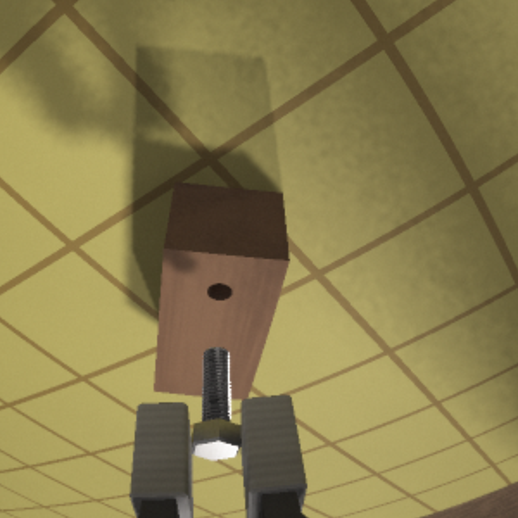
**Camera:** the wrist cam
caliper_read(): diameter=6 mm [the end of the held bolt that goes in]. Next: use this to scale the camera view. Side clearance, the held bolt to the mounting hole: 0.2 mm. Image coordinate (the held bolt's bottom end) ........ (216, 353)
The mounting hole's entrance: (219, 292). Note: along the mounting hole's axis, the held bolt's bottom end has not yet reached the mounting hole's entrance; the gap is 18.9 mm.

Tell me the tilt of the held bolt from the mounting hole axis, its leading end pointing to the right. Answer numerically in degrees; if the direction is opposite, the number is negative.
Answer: -2.7
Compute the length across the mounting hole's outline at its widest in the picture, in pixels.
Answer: 26 px
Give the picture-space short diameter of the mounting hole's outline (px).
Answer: 17 px
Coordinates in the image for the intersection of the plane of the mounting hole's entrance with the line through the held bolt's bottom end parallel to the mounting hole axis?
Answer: (219, 292)
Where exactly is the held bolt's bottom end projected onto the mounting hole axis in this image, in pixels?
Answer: (216, 353)
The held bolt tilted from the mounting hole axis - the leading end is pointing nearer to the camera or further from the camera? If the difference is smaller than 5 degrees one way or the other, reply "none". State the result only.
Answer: none
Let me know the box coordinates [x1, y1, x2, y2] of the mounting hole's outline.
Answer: [206, 283, 232, 300]
